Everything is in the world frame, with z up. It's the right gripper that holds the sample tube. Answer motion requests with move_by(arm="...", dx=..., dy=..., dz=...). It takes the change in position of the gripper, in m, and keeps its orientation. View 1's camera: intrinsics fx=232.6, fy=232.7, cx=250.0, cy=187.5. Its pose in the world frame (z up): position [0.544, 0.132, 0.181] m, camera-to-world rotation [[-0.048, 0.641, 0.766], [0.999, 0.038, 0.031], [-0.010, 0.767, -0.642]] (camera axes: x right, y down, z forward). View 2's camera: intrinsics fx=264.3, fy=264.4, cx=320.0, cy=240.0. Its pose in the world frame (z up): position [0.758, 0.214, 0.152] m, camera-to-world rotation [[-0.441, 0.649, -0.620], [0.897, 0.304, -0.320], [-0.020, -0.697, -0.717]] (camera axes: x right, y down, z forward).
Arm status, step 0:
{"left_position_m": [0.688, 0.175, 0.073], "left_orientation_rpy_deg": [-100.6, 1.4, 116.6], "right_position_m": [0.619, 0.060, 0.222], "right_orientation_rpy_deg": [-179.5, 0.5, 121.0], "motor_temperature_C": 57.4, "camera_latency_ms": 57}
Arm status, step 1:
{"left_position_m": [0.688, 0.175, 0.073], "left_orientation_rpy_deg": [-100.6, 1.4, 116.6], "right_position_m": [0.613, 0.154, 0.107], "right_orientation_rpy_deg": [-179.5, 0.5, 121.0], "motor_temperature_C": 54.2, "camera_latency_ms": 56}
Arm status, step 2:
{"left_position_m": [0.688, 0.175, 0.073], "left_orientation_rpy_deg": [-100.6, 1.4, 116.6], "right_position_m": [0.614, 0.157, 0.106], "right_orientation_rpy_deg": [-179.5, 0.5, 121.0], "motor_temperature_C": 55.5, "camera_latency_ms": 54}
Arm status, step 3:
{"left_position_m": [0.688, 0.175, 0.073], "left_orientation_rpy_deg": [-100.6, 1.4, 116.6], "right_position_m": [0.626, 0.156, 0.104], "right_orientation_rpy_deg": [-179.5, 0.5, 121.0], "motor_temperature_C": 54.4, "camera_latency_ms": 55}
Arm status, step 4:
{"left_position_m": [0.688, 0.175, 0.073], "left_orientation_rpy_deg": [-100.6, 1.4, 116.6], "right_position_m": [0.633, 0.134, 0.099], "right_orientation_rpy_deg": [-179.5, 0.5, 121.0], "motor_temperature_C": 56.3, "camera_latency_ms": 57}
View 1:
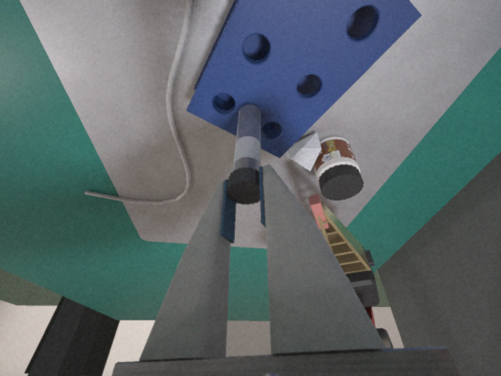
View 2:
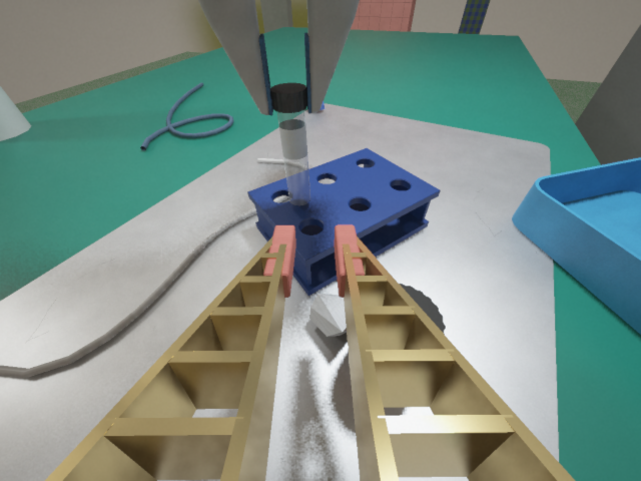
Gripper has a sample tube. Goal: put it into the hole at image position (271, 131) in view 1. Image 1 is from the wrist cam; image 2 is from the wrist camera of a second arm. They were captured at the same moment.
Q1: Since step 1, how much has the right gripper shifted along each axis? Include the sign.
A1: [0.020, -0.020, -0.008]

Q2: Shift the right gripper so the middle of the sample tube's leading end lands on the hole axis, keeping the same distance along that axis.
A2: move_by(arm="right", dx=0.016, dy=0.017, dz=0.000)

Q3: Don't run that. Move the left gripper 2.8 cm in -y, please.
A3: move_by(arm="left", dx=0.000, dy=-0.028, dz=0.000)

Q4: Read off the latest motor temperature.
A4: 56.3 C
